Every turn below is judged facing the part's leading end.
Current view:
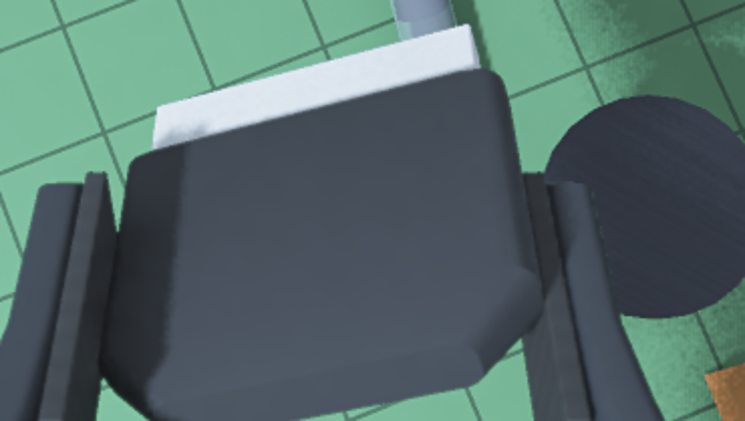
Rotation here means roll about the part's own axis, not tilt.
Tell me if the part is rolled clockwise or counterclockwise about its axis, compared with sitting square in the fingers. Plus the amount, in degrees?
clockwise, 18.5°
